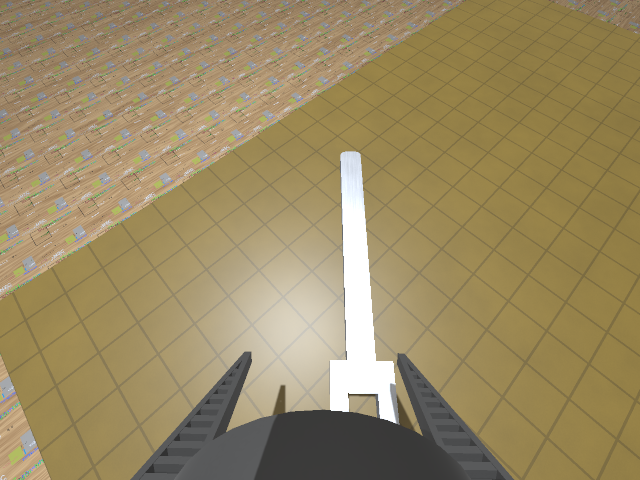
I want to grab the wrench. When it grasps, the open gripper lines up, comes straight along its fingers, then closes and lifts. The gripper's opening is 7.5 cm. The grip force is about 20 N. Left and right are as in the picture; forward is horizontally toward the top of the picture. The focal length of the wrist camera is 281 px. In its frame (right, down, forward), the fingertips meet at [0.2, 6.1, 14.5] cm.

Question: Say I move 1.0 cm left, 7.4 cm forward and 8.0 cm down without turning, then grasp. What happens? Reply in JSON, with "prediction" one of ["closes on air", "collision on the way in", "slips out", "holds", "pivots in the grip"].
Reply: {"prediction": "collision on the way in"}
